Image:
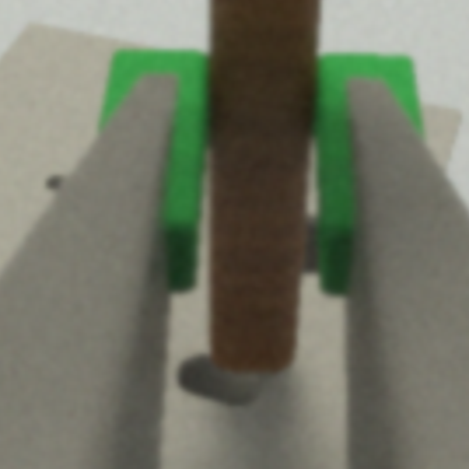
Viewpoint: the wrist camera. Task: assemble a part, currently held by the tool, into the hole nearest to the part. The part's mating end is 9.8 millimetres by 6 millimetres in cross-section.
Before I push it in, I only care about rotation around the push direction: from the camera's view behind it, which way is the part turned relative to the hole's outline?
Counterclockwise
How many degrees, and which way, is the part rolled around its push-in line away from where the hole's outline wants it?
17° counterclockwise.
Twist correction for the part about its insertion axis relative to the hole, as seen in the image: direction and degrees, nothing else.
clockwise 17°
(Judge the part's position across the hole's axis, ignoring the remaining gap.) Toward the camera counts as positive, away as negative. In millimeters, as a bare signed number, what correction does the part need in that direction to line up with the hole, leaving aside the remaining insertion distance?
2.2
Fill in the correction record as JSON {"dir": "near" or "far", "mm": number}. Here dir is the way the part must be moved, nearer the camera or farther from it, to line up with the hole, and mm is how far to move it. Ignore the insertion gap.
{"dir": "near", "mm": 2.2}
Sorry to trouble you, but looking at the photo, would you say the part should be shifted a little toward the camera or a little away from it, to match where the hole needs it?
toward
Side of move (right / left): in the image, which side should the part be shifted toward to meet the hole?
Left
